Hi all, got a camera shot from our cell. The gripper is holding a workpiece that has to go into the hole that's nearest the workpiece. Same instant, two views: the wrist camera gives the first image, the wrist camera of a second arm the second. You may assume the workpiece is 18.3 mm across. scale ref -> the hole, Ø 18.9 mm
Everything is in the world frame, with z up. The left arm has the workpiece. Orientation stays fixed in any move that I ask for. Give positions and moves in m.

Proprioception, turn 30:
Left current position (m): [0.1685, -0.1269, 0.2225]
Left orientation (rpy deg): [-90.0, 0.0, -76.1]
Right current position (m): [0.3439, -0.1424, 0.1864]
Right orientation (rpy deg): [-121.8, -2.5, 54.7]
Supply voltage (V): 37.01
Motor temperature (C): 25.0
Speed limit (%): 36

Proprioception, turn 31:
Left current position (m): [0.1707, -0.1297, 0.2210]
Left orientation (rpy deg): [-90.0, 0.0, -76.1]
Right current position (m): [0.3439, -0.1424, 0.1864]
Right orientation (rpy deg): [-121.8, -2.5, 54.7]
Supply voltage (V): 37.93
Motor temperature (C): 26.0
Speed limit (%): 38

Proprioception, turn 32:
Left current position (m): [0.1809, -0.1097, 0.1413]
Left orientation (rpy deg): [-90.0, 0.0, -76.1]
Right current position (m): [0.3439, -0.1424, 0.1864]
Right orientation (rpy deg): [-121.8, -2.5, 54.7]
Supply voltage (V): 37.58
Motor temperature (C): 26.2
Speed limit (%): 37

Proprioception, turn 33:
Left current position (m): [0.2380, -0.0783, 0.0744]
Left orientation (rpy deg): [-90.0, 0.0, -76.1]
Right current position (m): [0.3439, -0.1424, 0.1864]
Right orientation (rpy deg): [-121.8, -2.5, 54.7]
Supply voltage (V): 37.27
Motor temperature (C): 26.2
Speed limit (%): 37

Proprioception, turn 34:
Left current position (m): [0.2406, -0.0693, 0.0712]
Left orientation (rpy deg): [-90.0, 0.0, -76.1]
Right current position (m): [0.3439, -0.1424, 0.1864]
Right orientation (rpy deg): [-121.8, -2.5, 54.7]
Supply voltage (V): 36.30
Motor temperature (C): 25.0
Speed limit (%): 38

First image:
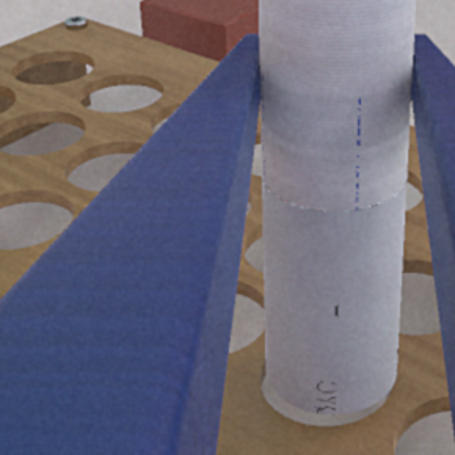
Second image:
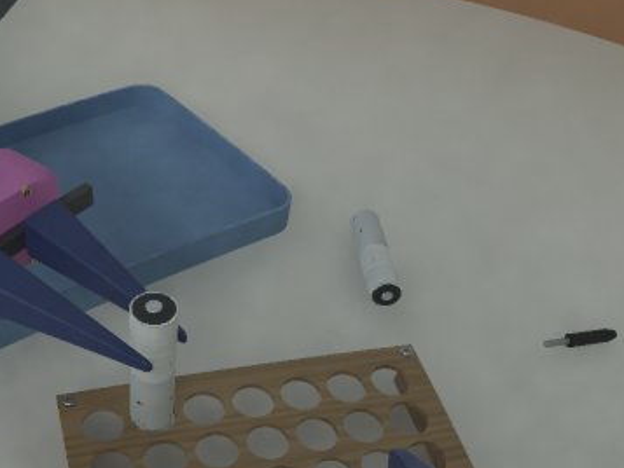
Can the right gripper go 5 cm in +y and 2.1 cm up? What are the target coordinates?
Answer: [0.3439, -0.0924, 0.2074]
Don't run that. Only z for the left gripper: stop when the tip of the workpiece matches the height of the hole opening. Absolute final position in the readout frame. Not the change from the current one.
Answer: [0.2406, -0.0693, 0.0693]
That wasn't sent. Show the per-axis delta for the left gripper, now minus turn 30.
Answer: [0.0721, 0.0576, -0.1513]
